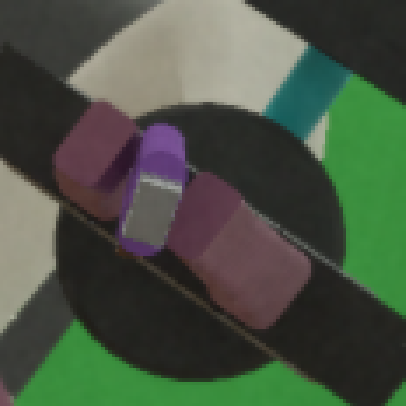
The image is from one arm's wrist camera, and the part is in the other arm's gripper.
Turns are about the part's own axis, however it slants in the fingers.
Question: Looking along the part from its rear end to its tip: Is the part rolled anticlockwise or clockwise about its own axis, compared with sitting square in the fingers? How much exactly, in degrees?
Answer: 18 degrees clockwise
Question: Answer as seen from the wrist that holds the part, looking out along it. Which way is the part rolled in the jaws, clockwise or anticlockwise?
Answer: Clockwise
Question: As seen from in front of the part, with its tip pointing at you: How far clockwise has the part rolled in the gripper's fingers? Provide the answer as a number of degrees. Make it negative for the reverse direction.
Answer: -18
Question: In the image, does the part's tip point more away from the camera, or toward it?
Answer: Toward
